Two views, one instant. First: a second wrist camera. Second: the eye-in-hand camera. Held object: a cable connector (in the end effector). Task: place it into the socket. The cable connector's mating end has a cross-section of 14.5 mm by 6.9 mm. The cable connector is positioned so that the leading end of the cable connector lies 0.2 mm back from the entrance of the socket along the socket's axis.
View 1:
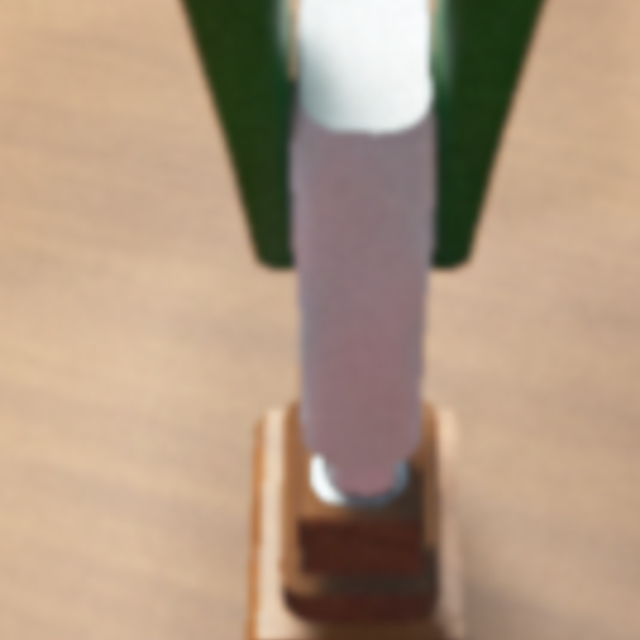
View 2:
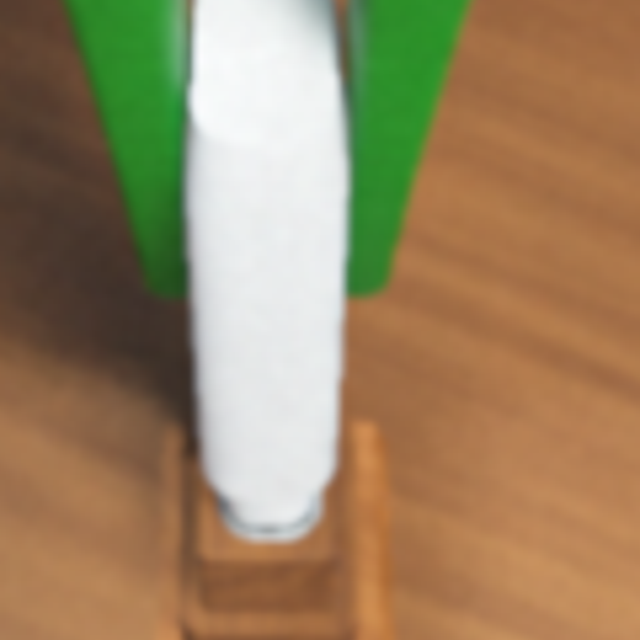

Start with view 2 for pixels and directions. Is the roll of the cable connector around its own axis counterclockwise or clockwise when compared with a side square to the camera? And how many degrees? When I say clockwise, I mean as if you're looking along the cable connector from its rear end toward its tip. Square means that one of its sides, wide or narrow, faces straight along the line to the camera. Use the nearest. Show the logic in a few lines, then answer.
Across its tip, its midline runs from (228, 455) to (308, 454)
Square to the camera, that would run from (228, 455) to (308, 454)
So it's rolled about 0°
So: 0°
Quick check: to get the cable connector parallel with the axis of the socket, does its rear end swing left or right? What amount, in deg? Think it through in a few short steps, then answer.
Tip at (268, 455)
30 mm back along its center line: (266, 229)
If it were straight, that would be at (268, 230)
The difference has a component of 2.0 px left
At about 13.85 px/mm, that's 2.0 / 13.85 = 0.1 mm
Its rear end leans asin(0.1 / 30) = 0° that way
So: 0°
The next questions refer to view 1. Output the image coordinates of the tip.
(361, 432)
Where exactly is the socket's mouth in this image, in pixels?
(360, 432)
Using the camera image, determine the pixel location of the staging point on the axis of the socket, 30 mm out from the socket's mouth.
(359, 219)
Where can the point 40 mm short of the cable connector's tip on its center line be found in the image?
(363, 131)
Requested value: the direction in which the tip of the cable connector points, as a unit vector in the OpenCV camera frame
[0.00, 0.55, 0.84]
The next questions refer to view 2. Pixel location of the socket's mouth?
(269, 457)
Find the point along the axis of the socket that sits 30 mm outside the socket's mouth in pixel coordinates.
(270, 233)
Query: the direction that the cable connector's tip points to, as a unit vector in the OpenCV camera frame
[0.00, 0.51, 0.86]
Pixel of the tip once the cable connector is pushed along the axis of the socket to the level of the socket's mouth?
(268, 456)
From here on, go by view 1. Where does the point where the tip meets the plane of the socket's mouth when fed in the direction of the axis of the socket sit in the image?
(361, 433)
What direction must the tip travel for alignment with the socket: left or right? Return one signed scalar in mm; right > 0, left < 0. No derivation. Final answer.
-0.1
